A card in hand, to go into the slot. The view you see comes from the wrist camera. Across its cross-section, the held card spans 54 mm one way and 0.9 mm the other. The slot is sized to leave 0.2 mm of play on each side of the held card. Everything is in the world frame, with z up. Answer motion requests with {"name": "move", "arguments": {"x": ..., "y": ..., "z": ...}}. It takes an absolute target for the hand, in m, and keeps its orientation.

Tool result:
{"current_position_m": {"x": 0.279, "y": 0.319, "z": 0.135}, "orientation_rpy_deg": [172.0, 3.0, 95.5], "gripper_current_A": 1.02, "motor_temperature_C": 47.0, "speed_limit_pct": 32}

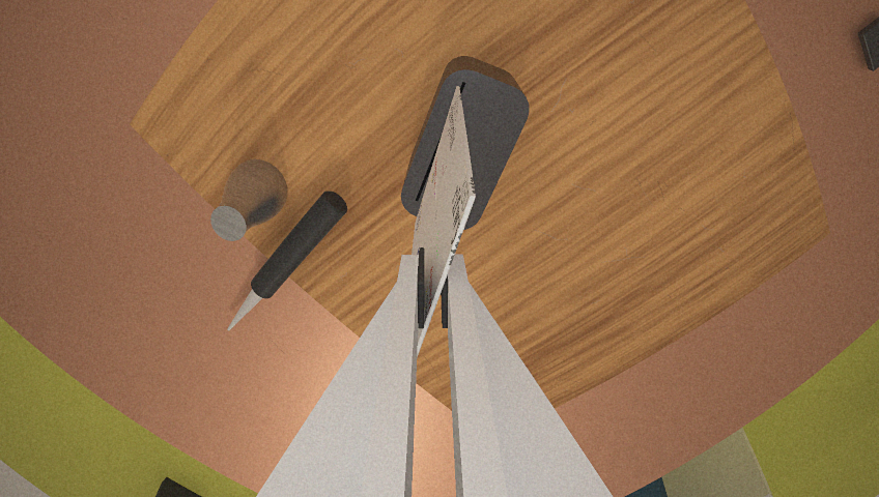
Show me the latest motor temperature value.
47.0 C
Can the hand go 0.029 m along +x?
{"name": "move", "arguments": {"x": 0.308, "y": 0.319, "z": 0.135}}
